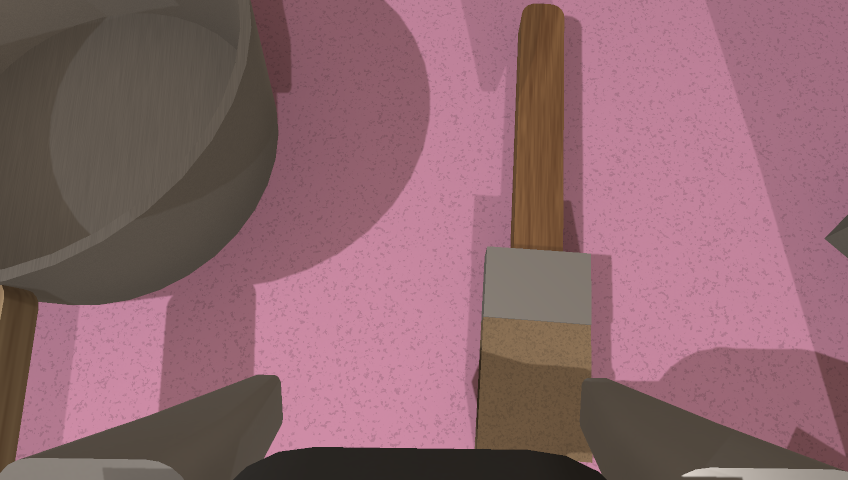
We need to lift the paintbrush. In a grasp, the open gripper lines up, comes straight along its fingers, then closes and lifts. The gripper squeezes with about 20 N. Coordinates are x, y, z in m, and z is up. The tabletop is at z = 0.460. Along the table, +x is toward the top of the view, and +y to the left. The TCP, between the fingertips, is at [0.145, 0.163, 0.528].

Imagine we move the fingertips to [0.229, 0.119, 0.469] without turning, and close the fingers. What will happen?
It's held firmly, and lifts cleanly.

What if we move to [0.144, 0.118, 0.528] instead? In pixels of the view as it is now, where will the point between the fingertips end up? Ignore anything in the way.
[618, 405]

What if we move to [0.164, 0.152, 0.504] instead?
[469, 338]
